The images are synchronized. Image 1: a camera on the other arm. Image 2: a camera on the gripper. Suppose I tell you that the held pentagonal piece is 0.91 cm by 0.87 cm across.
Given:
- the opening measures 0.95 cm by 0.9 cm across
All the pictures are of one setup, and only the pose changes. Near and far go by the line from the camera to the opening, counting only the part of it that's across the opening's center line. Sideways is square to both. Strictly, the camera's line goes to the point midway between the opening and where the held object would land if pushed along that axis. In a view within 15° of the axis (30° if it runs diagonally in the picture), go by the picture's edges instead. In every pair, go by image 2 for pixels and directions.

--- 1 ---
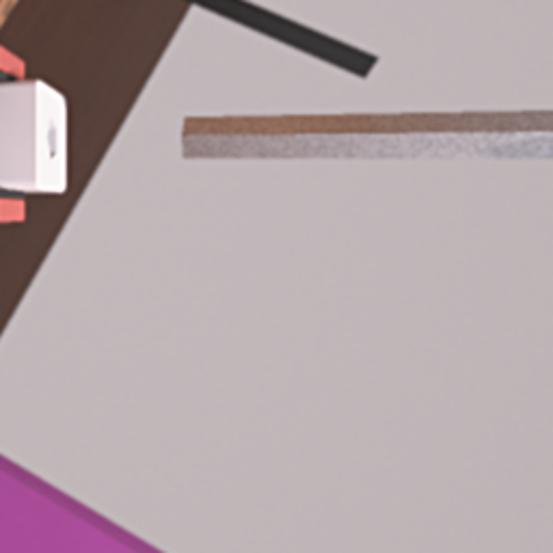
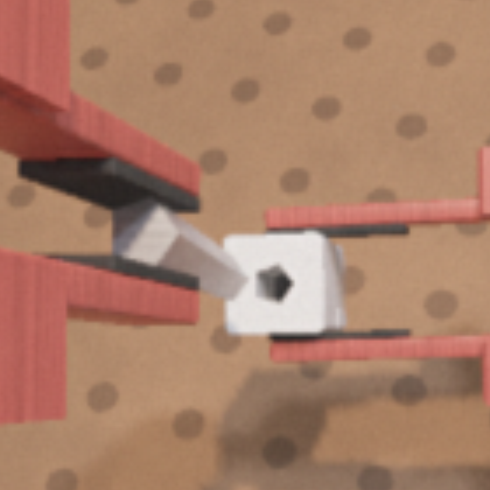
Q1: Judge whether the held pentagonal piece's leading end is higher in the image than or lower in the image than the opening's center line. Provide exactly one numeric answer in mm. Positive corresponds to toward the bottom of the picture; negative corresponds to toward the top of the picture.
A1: 0.0

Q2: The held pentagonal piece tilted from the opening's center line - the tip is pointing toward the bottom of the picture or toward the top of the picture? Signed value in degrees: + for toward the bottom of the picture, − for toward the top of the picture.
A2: 2

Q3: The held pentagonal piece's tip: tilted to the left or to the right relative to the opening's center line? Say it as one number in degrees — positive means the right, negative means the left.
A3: -5

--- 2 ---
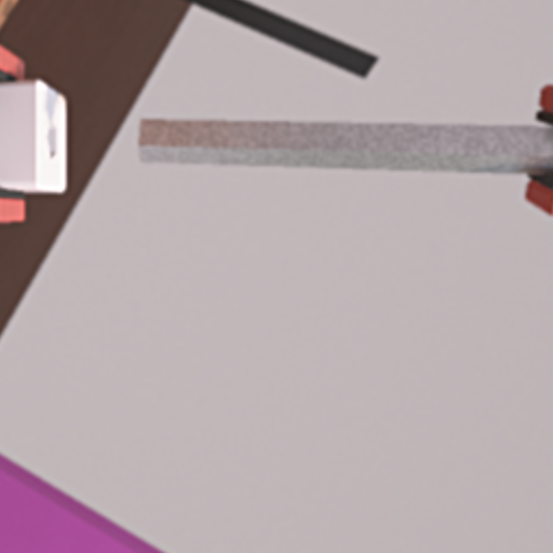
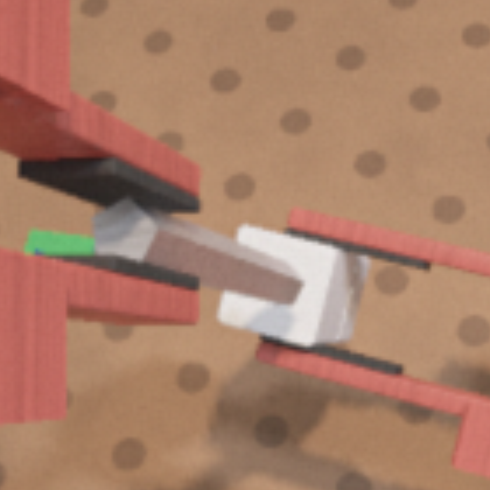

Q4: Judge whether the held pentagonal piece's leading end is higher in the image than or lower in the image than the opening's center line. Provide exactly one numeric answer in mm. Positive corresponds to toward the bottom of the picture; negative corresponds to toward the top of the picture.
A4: 0.6

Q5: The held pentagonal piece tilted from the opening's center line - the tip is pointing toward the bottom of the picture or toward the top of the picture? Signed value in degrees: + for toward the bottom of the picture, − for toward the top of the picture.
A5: 3

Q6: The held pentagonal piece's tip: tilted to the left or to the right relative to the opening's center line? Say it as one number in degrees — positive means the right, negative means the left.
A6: -1

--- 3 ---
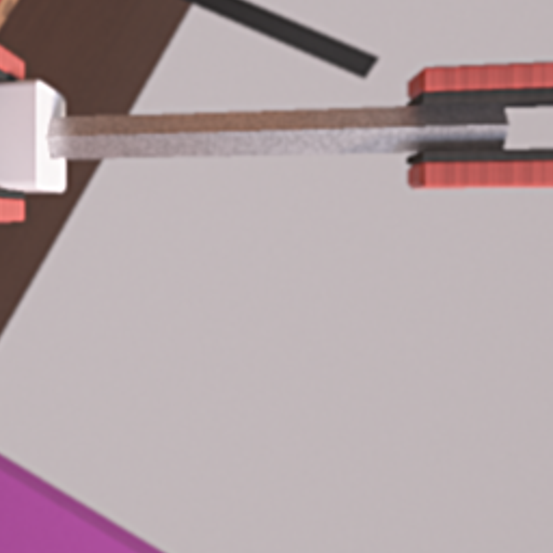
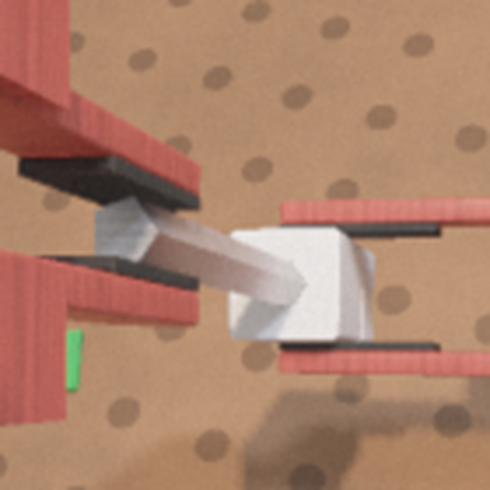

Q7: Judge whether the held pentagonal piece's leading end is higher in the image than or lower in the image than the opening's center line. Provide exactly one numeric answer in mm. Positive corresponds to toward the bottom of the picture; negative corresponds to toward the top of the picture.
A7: 0.0

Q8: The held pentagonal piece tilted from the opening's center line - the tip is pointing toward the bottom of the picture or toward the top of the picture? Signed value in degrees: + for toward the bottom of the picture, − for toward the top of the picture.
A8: 0

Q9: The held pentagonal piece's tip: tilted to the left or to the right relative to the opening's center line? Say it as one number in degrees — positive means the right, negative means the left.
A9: 0

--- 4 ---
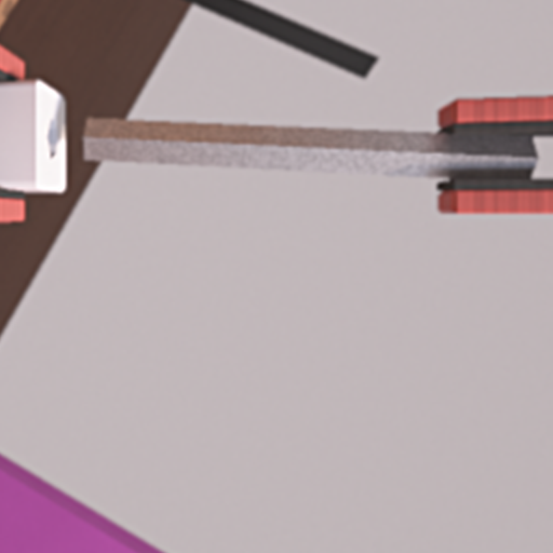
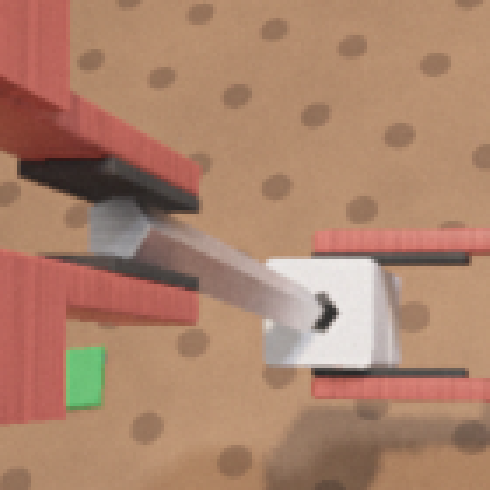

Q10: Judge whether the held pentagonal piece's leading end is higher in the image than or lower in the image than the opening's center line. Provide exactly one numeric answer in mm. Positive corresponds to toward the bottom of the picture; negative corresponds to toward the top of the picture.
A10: -0.1

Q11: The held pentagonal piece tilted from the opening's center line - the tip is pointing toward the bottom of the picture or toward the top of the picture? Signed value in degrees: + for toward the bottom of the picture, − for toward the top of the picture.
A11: 4

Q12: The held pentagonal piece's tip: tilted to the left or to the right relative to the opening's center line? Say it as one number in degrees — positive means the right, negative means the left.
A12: 3

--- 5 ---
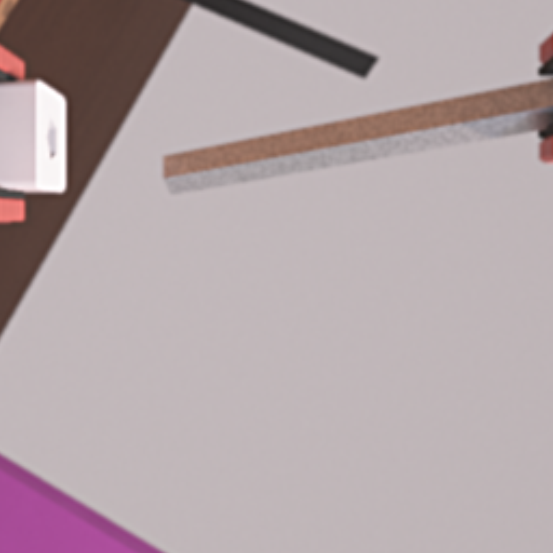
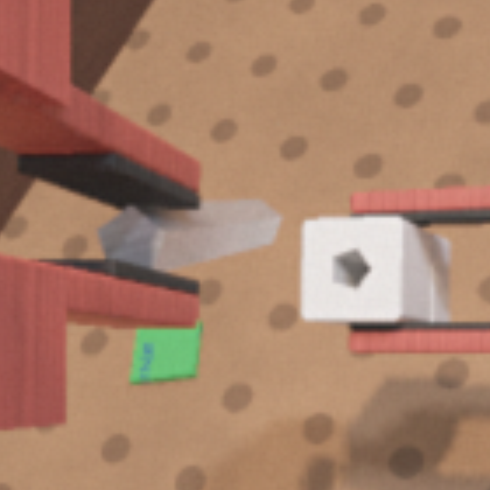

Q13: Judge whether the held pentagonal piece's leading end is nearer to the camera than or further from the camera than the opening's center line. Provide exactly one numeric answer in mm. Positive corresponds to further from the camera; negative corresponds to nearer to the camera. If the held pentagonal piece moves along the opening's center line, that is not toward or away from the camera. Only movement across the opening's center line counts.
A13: 13.0

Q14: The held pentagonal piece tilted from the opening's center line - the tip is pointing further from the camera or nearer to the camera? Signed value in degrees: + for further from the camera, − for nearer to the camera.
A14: 14

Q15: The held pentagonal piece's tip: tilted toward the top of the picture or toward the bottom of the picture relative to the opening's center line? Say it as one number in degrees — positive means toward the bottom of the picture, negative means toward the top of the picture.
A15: -5

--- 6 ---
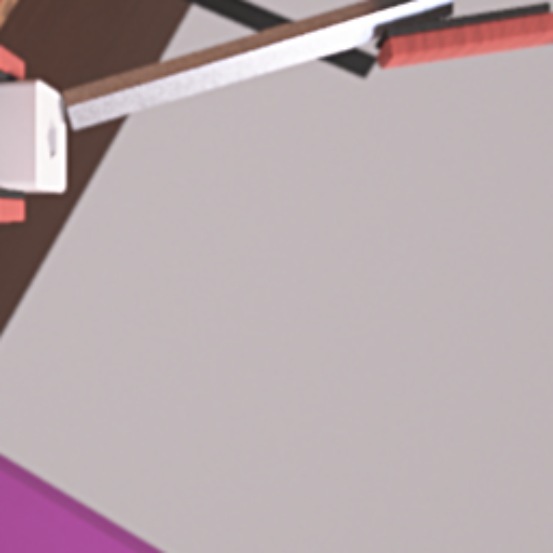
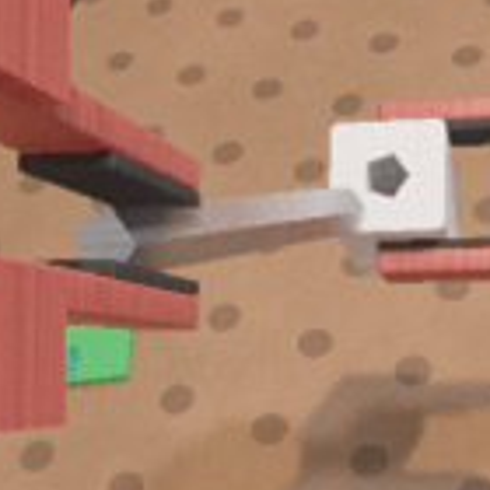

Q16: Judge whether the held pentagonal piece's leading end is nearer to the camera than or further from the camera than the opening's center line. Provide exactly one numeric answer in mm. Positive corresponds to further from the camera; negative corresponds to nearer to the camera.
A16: -2.2

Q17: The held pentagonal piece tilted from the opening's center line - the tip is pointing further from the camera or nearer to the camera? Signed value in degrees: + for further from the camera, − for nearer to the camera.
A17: 9

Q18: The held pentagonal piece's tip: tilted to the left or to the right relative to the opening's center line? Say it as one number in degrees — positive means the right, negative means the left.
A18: 18
